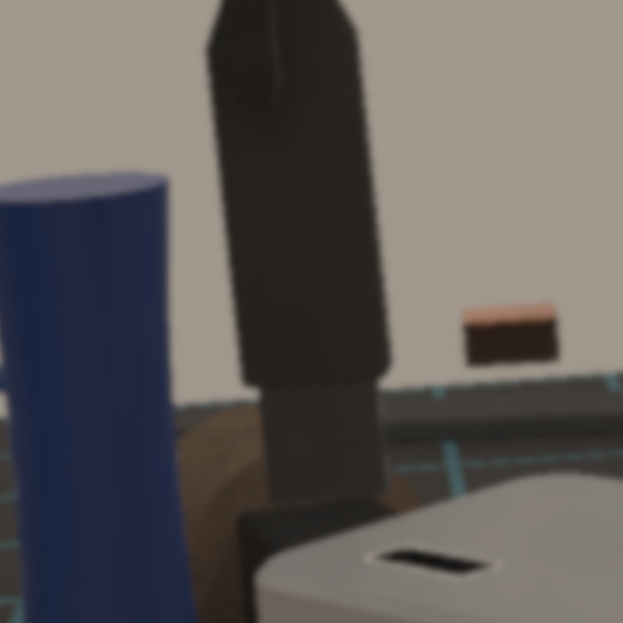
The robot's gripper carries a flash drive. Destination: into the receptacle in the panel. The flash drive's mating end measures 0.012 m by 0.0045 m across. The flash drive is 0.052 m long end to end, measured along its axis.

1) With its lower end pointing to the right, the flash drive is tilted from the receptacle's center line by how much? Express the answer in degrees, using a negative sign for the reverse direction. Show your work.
Lower end at (330, 494)
50 mm back along its center line: (278, 5)
If it were straight, that would be at (290, 4)
The difference has a component of 12.1 px to the left
At about 9.97 px/mm, that's 12.1 / 9.97 = 1.2 mm
Its rear end leans asin(1.2 / 50) = 1° that way, so its lower end points to the right
So: 1
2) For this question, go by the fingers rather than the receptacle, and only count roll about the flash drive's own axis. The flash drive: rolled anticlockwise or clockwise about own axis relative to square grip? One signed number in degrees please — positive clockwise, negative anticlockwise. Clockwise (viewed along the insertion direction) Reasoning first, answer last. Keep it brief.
Across its lower end, its midline runs from (272, 498) to (389, 490)
Square in the fingers, that would run from (272, 498) to (389, 490)
So it's rolled about 0°
So: 0
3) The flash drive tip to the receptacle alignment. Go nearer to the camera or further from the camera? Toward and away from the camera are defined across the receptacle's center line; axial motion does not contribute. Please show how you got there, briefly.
Lower end at (330, 494), receptacle at (432, 561)
Gap along the axis ≈ 4.6 mm
Pushed straight in, it lands at (334, 539)
Its miss has a component of 29.2 px further from the camera
Scale that way ≈ 2.61 px/mm
Offset = 29.2 / 2.61 = 11.2 mm
So: Nearer
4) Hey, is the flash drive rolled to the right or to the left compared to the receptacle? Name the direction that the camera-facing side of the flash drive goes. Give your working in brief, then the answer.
Across its lower end, its midline runs from (272, 498) to (389, 490)
Matched to the receptacle, that would run from (290, 488) to (371, 500)
So it's rolled about 41° to the right
So: Right
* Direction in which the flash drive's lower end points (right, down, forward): [0.11, 0.99, 0.06]
